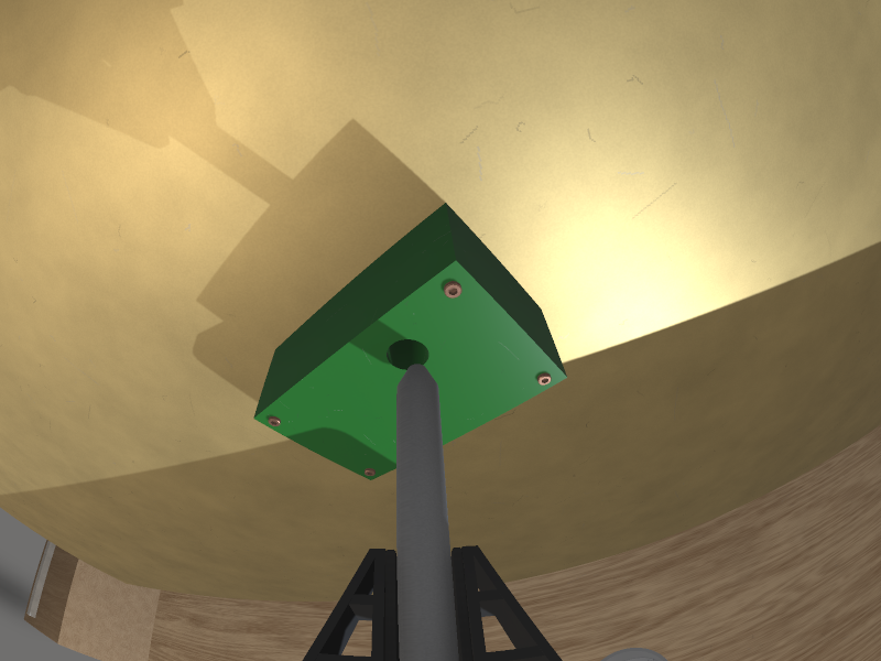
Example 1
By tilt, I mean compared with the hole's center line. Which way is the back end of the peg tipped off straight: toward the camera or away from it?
The back end is tipped away from the camera.
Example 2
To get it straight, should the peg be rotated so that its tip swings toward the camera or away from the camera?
Away from the camera
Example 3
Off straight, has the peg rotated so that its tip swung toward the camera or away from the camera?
Toward the camera
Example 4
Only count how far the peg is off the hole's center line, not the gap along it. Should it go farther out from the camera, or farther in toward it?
Farther in toward the camera, 3.8 mm.
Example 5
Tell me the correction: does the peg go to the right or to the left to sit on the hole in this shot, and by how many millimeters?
To the left, 2.5 millimeters
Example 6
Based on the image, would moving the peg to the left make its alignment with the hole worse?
No
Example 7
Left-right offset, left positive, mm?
-2.5 mm
